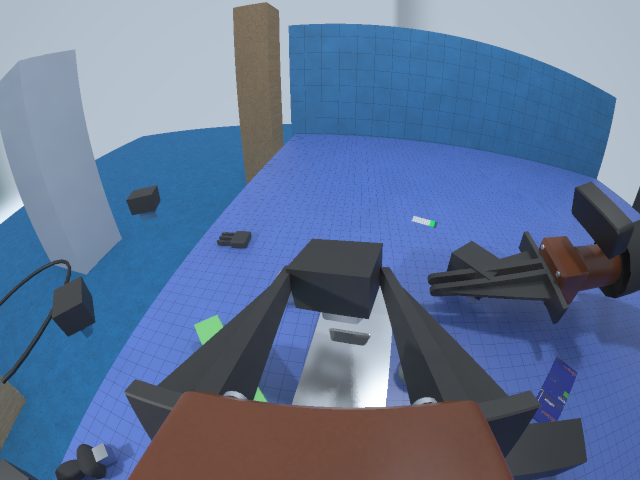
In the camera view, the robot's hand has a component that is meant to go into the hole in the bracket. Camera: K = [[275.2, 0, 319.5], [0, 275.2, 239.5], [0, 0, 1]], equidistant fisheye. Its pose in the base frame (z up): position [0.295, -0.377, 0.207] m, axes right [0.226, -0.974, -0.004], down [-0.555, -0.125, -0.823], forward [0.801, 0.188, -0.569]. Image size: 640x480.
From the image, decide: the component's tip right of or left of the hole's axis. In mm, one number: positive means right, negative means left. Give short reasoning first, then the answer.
Bottom at (342, 317), hole at (349, 337)
Gap along the axis ≈ 29.4 mm
Pushed straight in, it lands at (339, 343)
Its miss has a component of 8.3 px left
Scale that way ≈ 1.42 px/mm
Offset = 8.3 / 1.42 = 5.8 mm
=> -5.8
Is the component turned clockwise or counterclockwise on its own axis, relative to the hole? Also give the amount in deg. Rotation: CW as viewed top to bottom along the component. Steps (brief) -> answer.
Across its bottom, its midline runs from (321, 314) to (363, 320)
Matched to the hole, that would run from (320, 315) to (364, 318)
So it's rolled about 7° clockwise
=> clockwise, 7°
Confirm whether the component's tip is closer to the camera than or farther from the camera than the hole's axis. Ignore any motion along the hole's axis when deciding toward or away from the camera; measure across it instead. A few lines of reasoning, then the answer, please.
Bottom at (342, 317), hole at (349, 337)
Gap along the axis ≈ 29.4 mm
Pushed straight in, it lands at (339, 343)
Its miss has a component of 7.2 px closer to the camera
Scale that way ≈ 1.15 px/mm
Offset = 7.2 / 1.15 = 6.3 mm
=> closer
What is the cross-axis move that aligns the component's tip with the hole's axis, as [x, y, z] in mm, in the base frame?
[6.7, -5.3, 0.0]
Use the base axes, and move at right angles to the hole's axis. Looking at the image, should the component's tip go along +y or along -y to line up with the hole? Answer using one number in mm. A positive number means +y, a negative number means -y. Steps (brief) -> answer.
Move right ≈ 5.8 mm, along [0.08, -1.00, 0.00]
Move farther from the camera ≈ 6.2 mm, along [1.00, 0.08, 0.00]
y: 5.8 × -1.0 + 6.2 × 0.08 = -5.3 mm
=> -5.3
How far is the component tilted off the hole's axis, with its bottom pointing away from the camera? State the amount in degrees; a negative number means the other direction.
-9
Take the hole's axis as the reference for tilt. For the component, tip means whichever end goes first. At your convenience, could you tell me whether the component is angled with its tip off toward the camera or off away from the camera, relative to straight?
Toward
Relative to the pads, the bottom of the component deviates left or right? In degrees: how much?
right, 5°
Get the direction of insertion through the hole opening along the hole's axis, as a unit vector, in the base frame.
[0.00, 0.00, -1.00]
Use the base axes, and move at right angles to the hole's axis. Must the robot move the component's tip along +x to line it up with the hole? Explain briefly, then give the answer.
Move right ≈ 5.8 mm, along [0.08, -1.00, 0.00]
Move farther from the camera ≈ 6.2 mm, along [1.00, 0.08, 0.00]
x: 5.8 × 0.08 + 6.2 × 1.0 = 6.7 mm
=> yes
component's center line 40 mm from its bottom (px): (337, 261)
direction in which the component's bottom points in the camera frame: [0.11, 0.90, 0.42]
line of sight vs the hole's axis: 35°
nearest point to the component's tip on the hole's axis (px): (352, 310)
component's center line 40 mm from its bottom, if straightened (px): (346, 268)
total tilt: 11°
